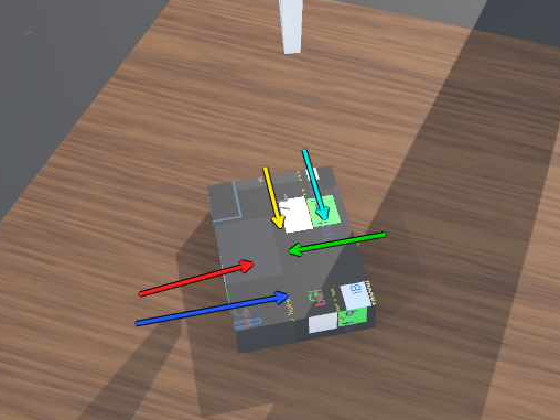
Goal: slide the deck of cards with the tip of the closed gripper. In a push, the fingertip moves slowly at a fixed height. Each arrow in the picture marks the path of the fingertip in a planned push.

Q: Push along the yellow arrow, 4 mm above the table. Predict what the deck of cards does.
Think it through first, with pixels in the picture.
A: The push goes from [265, 168] to [280, 226].
In the picture, it goes mostly down.
The center of mass is at [287, 254]. Projected to the push's height, it's at [287, 260].
The push's line passes through the center of mass.
Pushing down, through the center of mass, slides it with almost no turn.
Answer: It slides along with almost no turn.
